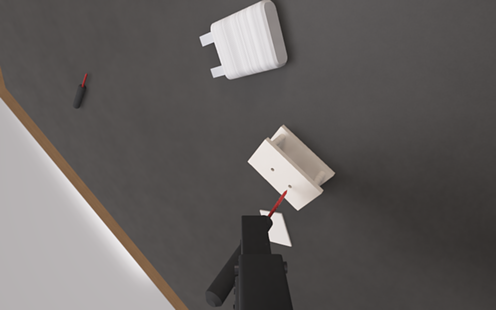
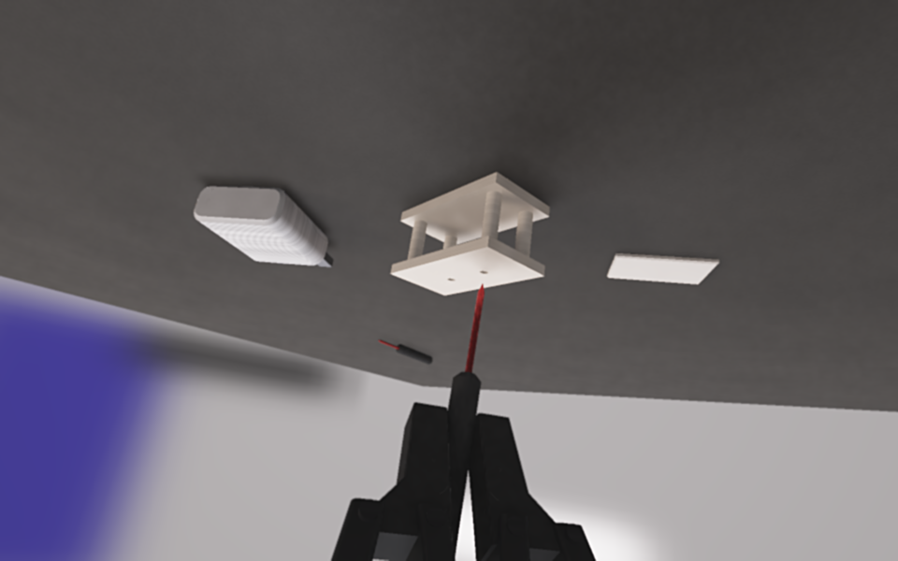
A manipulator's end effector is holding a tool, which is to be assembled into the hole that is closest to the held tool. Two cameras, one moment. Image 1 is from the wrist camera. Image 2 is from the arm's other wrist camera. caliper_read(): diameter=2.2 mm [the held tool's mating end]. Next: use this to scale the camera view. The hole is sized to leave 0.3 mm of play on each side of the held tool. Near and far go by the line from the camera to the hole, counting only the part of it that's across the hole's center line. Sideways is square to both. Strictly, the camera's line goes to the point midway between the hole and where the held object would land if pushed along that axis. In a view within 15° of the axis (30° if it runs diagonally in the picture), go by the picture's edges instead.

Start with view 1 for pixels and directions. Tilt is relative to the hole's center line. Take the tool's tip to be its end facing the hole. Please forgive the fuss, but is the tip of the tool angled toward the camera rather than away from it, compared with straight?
No
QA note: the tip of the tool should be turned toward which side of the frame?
Right
